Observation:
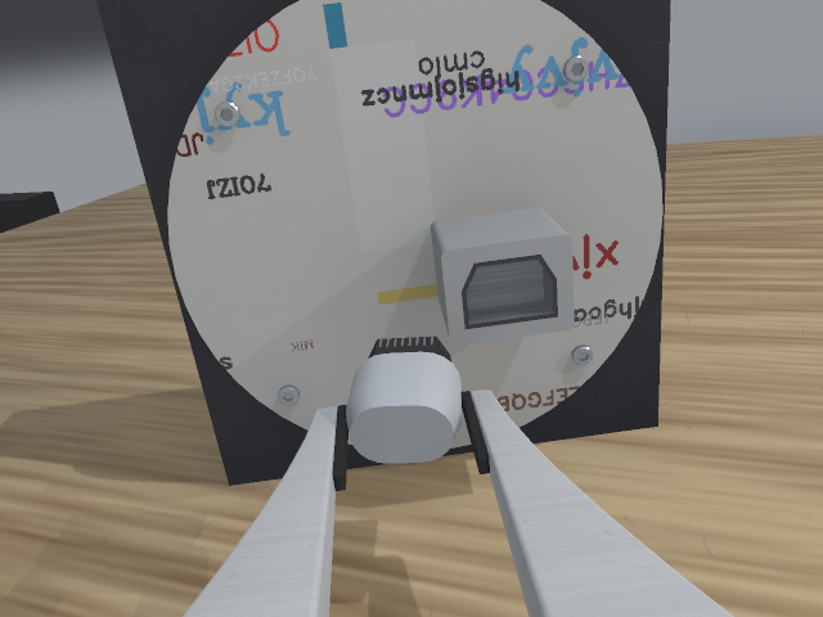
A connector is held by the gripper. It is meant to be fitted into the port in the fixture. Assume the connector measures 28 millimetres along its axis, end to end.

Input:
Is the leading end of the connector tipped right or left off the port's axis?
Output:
right
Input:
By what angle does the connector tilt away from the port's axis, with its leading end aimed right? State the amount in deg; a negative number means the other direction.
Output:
9
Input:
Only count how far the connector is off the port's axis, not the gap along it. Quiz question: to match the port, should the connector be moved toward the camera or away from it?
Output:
Toward it
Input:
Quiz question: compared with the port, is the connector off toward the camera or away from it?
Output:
Away from it
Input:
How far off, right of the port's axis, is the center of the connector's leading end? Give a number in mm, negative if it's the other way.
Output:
-28.1
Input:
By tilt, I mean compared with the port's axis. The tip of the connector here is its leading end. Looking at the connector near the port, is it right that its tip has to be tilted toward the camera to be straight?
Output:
No
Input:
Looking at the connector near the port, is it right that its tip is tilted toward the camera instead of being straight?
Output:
Yes
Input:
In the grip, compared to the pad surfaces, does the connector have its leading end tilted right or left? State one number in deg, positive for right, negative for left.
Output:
8
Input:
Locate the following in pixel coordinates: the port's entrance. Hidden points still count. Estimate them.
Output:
(509,291)
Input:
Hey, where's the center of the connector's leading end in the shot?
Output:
(409,361)
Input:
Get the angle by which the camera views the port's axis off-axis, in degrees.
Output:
24 deg
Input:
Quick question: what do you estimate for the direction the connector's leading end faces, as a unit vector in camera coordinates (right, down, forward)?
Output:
[0.06, -0.48, 0.87]
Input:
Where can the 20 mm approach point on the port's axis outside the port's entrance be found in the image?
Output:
(528,325)
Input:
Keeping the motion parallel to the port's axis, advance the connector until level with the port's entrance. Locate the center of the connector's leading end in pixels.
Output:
(408,356)
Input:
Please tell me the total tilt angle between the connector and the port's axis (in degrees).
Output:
10 deg
